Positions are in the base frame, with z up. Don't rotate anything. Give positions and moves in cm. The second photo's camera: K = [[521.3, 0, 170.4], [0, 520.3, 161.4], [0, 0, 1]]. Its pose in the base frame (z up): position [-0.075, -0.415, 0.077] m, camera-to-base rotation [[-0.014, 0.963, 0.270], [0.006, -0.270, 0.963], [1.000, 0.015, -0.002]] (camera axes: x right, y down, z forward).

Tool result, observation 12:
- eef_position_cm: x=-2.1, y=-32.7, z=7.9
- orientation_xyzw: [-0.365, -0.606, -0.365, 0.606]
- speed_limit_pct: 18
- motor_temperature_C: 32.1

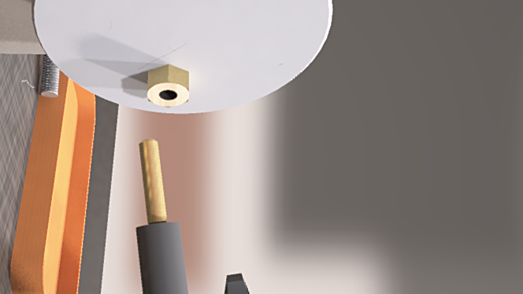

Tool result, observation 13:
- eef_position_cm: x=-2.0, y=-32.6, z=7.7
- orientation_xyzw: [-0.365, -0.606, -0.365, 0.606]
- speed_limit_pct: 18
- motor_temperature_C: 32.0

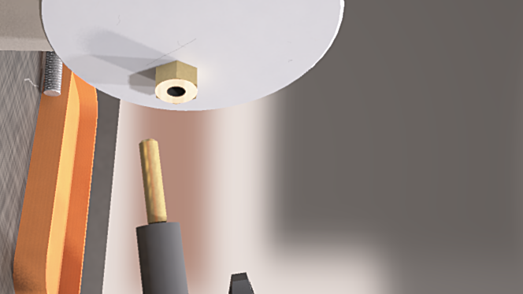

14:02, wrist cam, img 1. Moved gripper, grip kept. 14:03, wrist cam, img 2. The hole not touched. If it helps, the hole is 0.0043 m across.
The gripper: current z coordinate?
7.7 cm
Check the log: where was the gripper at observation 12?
x=-2.1, y=-32.7, z=7.9
